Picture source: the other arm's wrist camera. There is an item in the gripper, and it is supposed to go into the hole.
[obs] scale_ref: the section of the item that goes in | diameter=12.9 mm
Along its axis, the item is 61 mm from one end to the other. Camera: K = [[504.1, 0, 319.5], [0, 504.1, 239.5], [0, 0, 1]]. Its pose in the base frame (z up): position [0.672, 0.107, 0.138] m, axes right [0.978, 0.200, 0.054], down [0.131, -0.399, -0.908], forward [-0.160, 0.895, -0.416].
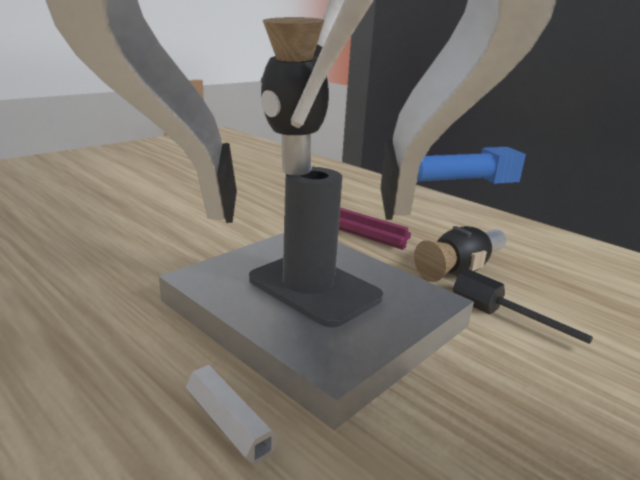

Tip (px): (296, 170)
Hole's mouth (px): (314, 174)
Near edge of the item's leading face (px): (296, 175)
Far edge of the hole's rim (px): (313, 170)
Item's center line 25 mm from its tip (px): (295, 114)
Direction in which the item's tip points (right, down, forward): [0.00, 0.87, 0.49]
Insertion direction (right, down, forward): [-0.05, 0.91, 0.42]
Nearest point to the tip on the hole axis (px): (314, 171)
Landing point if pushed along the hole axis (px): (296, 173)

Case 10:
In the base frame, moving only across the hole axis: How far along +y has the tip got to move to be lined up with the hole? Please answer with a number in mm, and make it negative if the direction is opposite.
1

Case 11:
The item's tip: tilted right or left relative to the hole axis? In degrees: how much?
3.0° right

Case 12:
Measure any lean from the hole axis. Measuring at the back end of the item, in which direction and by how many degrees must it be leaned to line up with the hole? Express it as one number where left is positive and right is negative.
-3.0°

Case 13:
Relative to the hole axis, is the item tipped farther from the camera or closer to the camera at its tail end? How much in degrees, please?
4.4° closer

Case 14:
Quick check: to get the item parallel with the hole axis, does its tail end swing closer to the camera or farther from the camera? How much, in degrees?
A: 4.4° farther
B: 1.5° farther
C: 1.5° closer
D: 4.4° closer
A

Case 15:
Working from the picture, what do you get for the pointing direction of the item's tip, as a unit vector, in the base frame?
[0.03, 0.09, -1.00]

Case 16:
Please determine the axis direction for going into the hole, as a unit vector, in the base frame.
[0.00, 0.00, -1.00]

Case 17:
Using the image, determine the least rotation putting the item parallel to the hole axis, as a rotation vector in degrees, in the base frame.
[-5, 2, 0]

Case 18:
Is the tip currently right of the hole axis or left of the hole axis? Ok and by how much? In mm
8 mm left

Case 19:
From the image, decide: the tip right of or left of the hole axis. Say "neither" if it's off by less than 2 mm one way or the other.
Left
